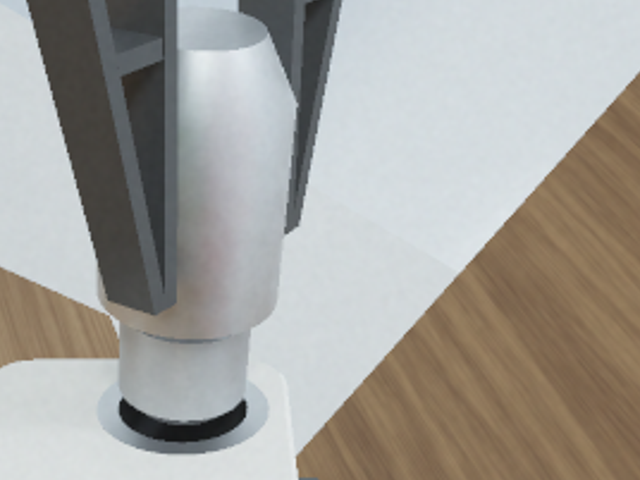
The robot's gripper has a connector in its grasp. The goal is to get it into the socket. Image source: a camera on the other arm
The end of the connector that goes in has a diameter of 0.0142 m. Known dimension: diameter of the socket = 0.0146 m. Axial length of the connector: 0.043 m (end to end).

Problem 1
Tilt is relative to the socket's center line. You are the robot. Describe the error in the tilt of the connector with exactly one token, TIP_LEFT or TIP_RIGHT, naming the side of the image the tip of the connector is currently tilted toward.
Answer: TIP_LEFT
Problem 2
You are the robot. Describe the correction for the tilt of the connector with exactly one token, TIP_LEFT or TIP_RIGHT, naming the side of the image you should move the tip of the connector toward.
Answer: TIP_RIGHT
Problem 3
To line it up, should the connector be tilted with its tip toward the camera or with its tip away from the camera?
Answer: Tilt it 4° with its tip toward the camera.
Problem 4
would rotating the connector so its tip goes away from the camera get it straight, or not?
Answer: no
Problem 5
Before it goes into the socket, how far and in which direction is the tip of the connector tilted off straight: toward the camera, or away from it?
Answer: 4° away from the camera
